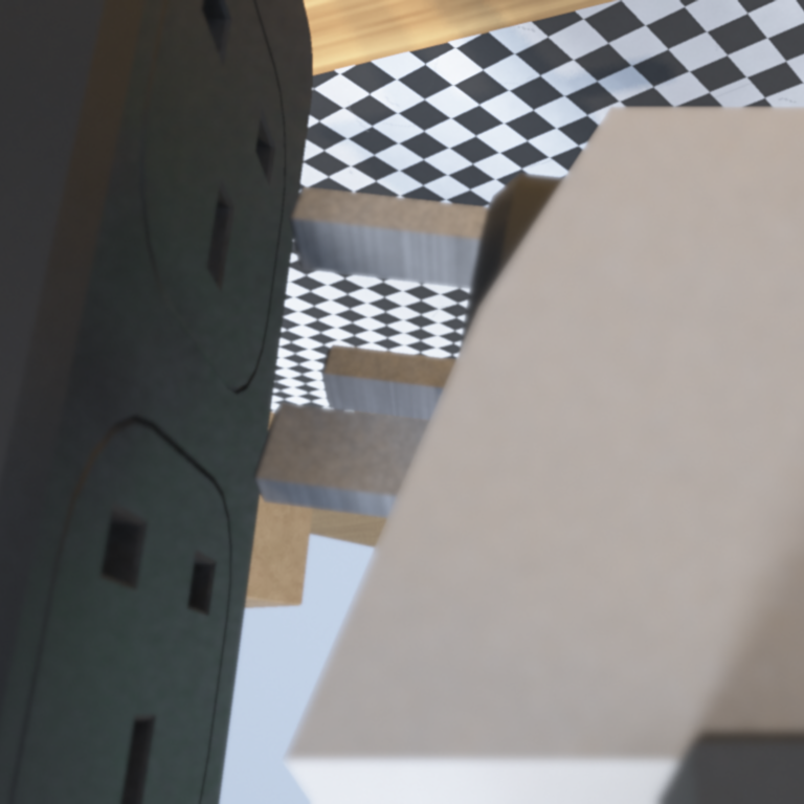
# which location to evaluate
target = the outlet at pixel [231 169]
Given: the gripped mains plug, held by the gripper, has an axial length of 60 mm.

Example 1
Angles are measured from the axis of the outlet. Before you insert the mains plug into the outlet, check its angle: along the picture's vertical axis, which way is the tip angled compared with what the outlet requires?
Up
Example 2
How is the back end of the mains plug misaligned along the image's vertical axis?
Tilted down
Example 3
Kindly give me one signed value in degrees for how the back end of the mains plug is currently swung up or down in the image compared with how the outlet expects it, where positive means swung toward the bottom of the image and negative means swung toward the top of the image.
+3.2°
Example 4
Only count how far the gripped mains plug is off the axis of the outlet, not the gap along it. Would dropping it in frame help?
No
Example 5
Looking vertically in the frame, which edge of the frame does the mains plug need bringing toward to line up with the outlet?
The top edge
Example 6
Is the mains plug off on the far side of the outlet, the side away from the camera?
No
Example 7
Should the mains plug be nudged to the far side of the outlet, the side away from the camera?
Yes
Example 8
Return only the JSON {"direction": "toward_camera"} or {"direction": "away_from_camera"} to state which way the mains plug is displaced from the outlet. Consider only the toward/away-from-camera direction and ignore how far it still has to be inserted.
{"direction": "toward_camera"}
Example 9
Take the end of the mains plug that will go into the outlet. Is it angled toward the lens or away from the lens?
Away from the lens
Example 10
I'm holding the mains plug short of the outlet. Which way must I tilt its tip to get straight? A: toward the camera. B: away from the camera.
A
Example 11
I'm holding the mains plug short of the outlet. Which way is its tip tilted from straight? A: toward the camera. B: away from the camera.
B
